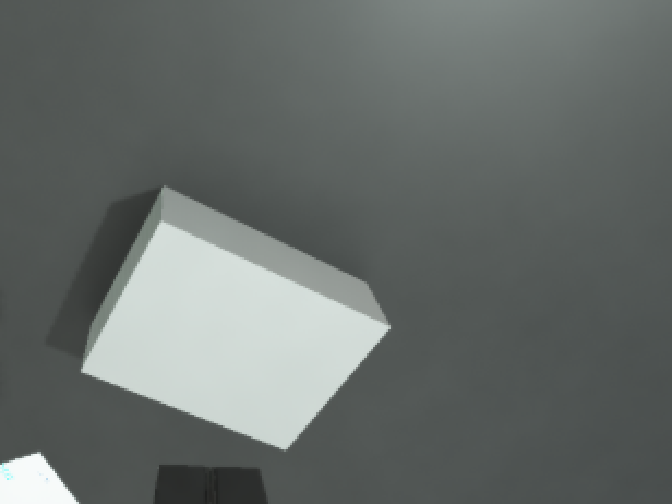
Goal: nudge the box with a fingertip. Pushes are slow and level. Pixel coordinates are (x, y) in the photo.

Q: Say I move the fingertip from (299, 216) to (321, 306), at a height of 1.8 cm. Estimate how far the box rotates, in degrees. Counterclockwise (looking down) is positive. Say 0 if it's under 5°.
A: -22

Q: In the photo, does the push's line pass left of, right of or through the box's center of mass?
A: Right of it

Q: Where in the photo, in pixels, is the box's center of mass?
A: (228, 325)
